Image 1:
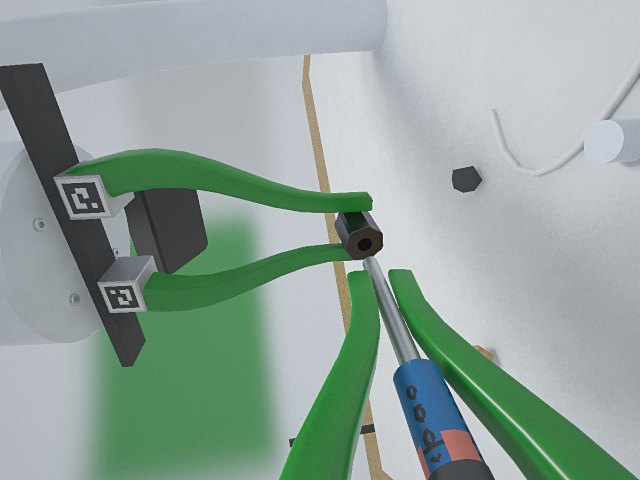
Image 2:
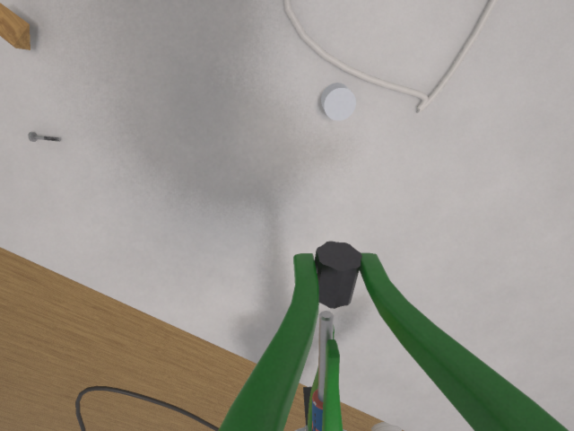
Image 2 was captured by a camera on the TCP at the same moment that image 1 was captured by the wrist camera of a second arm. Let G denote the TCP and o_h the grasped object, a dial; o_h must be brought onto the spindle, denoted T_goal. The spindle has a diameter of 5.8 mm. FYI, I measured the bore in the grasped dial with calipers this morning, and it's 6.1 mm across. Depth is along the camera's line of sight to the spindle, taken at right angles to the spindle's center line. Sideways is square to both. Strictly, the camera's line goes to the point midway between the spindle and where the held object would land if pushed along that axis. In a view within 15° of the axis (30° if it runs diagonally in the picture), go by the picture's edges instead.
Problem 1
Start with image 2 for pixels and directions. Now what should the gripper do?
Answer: Swing the dial's tail end 7° left and 5° away from the camera, pivoting on its leading end. Shift the dial 1.7 mm left and 0.6 mm towards the camera. Then slide it straight on.
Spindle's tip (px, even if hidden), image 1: [369, 262]
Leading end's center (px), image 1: [364, 244]
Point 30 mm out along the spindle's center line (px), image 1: [355, 228]
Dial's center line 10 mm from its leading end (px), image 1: [357, 231]
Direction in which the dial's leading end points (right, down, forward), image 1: [0.17, 0.54, -0.82]
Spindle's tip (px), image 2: [326, 314]
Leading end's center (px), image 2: [331, 292]
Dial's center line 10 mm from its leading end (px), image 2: [335, 273]
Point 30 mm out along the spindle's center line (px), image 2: [328, 252]
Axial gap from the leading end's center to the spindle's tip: 11.0 mm
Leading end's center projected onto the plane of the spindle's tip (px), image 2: [330, 313]
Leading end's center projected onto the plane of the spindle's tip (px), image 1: [370, 258]

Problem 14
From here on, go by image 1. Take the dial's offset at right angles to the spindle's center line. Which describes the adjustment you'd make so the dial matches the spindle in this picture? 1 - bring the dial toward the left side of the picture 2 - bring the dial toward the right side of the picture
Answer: 1
